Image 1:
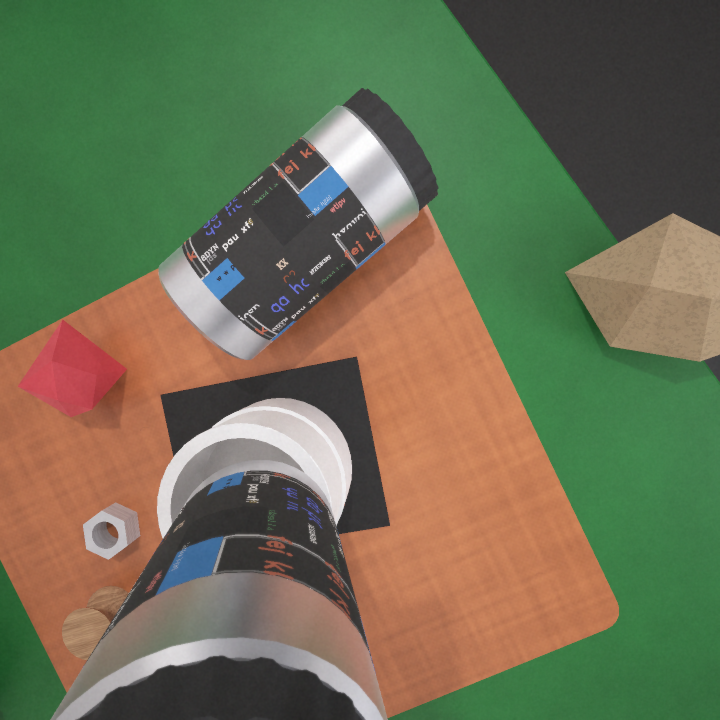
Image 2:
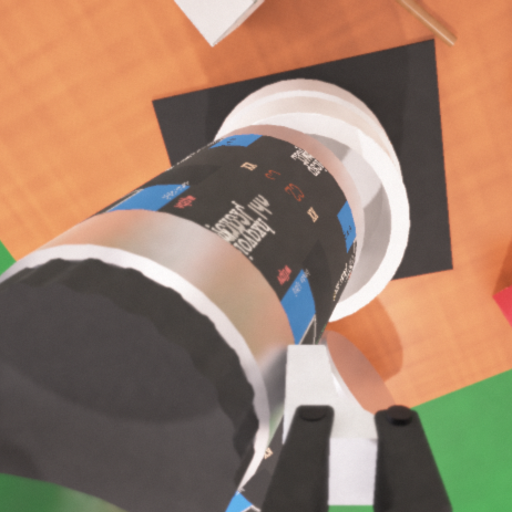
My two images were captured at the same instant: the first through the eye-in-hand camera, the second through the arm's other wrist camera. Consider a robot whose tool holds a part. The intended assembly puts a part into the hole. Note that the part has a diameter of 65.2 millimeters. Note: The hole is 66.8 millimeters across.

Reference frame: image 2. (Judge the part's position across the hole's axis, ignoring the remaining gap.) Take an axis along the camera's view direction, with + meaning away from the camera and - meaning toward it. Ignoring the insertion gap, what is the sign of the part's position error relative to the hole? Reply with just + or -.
-
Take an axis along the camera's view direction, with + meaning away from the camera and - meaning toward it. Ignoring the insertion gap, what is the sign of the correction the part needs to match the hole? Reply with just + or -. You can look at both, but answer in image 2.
+
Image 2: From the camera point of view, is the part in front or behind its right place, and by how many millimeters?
In front, 5 mm
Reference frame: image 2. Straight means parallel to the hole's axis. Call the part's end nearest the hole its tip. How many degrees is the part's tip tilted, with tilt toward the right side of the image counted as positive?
14°
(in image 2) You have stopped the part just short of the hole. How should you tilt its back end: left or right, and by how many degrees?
Right, 14°
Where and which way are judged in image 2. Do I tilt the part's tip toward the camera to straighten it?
No.
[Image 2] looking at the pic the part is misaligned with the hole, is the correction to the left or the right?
to the right
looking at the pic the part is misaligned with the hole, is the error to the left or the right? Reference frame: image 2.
to the left
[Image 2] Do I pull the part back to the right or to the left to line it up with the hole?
right
